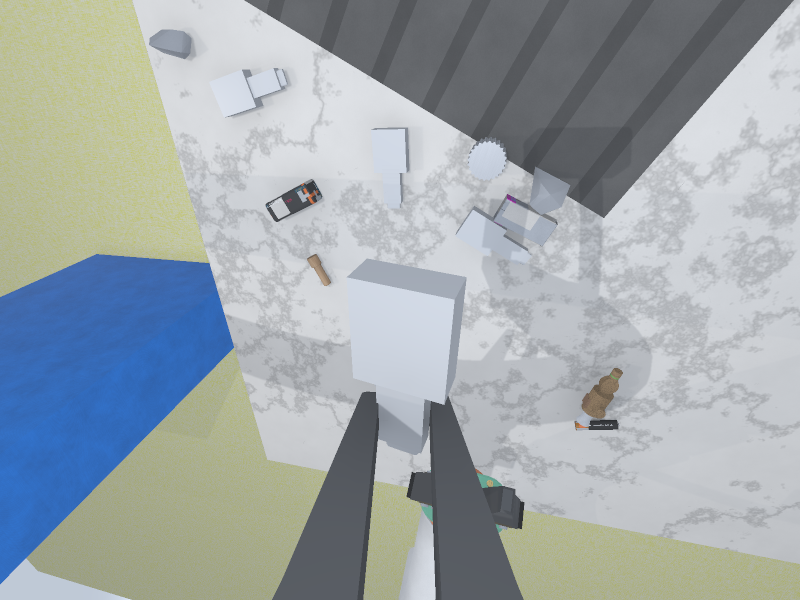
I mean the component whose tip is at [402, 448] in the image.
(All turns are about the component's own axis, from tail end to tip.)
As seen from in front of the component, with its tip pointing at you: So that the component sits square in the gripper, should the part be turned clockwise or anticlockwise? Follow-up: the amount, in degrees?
20° clockwise
